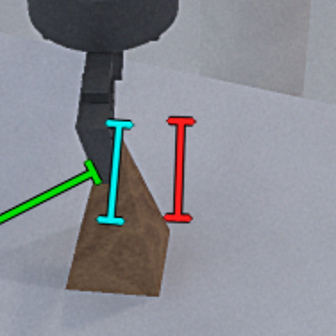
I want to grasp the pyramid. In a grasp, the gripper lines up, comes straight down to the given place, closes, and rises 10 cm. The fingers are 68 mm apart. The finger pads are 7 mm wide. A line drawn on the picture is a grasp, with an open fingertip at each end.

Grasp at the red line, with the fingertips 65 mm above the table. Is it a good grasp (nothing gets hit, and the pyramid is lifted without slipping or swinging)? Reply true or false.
false
